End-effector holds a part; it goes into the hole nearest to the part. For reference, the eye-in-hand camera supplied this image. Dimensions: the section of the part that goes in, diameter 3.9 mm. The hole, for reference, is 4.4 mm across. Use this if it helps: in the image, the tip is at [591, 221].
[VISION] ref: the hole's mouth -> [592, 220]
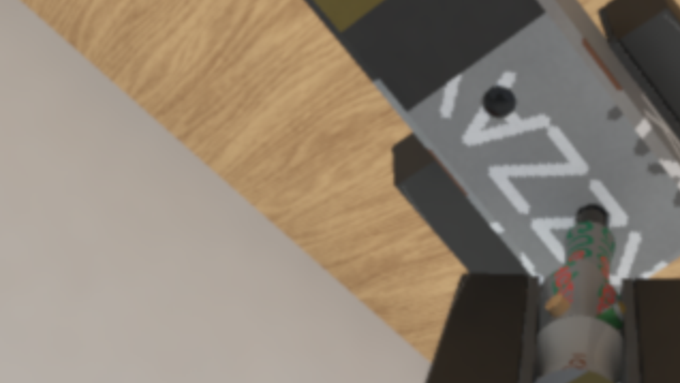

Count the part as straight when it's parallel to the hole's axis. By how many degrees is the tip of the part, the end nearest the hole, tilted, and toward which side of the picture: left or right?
2° to the right

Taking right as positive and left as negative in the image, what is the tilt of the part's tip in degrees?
2°

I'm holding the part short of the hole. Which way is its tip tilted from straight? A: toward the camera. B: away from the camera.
A

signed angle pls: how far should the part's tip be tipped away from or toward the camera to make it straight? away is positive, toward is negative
+2°

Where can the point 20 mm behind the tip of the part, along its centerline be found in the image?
[584, 297]

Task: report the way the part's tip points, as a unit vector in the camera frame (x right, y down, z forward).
[0.06, -0.44, 0.90]

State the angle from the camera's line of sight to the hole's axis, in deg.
24

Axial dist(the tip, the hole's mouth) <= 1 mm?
Yes

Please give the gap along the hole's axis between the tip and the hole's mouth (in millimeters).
0.3

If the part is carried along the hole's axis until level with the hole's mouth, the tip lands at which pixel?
[591, 220]

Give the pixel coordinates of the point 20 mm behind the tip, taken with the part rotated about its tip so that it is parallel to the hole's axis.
[592, 290]

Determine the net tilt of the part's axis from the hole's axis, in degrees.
4
